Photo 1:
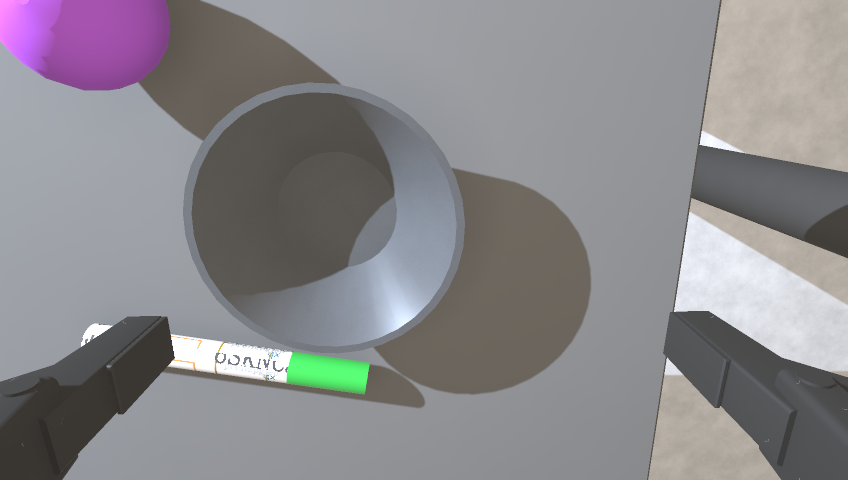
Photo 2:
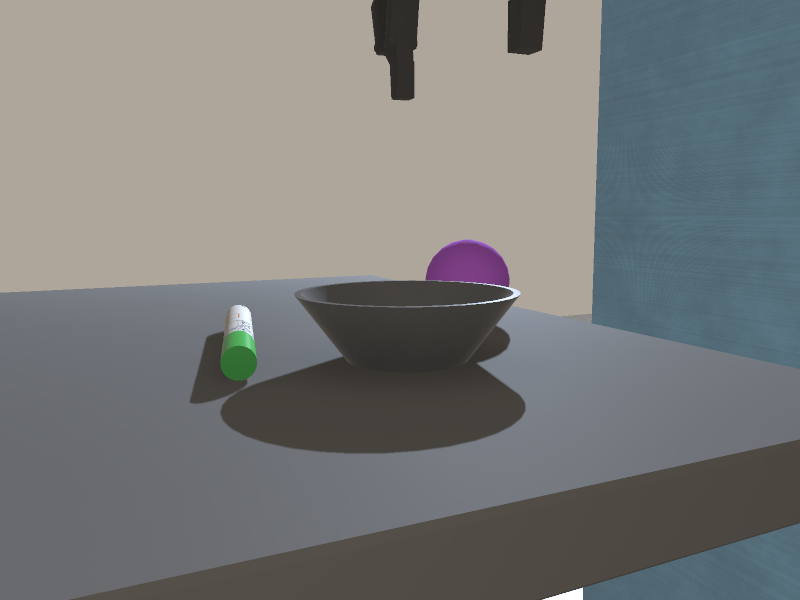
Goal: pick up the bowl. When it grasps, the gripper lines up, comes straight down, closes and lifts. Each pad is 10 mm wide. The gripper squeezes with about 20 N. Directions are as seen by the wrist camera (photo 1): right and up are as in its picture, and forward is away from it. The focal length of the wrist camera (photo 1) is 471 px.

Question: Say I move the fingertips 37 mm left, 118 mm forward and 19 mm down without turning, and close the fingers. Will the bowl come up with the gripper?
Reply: No
